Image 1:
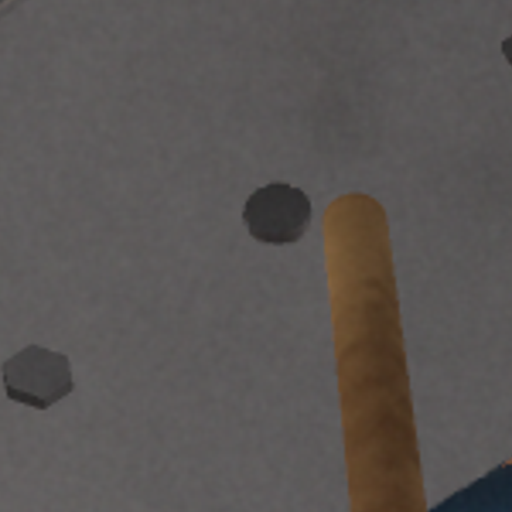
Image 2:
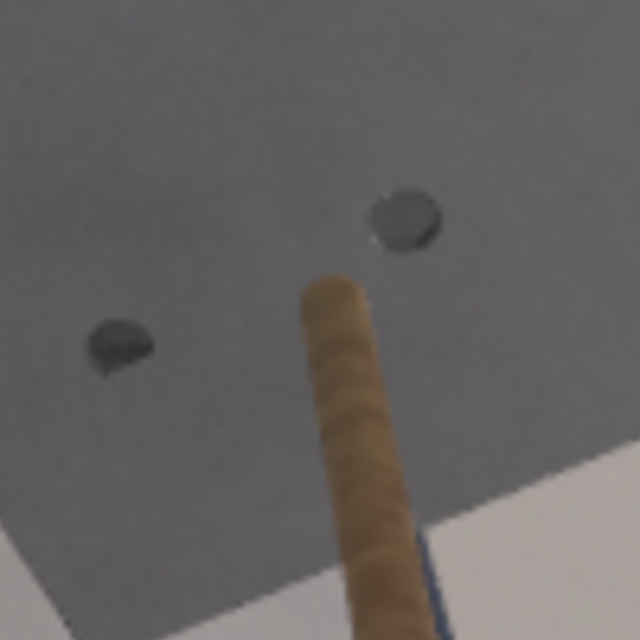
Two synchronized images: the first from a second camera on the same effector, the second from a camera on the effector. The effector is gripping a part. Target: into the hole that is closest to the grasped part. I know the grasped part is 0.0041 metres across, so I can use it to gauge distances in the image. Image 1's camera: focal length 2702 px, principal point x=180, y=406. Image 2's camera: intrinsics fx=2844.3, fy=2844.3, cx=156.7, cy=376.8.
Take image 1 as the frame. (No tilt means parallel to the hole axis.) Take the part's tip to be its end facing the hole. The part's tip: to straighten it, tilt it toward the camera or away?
Away, by 4.3°.
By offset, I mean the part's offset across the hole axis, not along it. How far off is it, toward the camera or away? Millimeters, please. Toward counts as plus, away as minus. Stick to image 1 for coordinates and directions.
+2.3 mm
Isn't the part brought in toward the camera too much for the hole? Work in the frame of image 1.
Yes
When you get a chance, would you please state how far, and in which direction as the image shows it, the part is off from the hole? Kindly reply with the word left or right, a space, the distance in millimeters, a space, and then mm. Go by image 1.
right 4.8 mm
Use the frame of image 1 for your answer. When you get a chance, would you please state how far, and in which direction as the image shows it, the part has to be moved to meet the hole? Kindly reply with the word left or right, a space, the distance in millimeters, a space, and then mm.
left 4.8 mm
